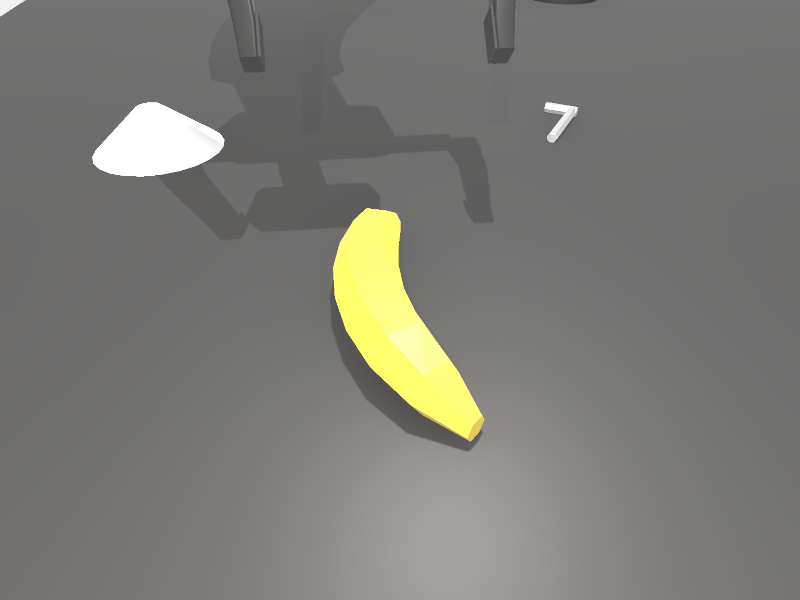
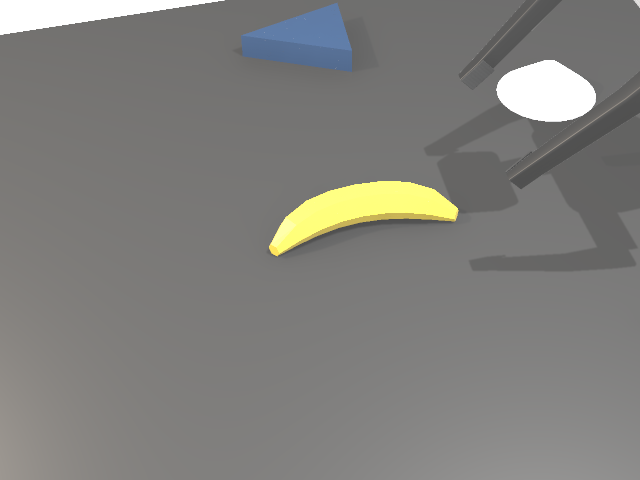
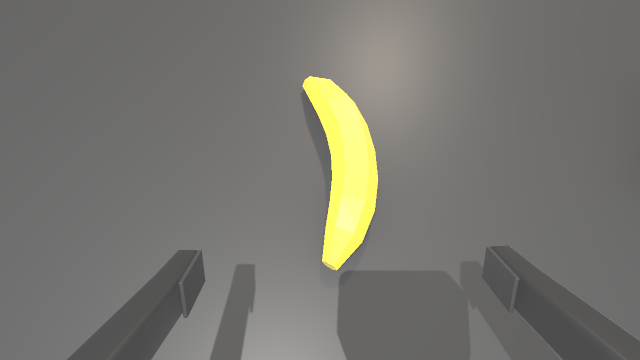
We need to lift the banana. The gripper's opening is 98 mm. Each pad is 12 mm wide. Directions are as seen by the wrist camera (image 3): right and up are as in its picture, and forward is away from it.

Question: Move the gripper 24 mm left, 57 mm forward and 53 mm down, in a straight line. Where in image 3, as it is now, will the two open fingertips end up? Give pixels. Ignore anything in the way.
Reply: (191, 345) and (386, 341)

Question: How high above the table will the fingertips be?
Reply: -2 mm

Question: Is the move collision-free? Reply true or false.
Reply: false

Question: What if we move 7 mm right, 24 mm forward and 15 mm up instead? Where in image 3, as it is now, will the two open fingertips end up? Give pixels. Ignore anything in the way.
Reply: (238, 216) and (474, 213)

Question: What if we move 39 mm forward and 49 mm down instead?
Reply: (230, 354) and (445, 351)
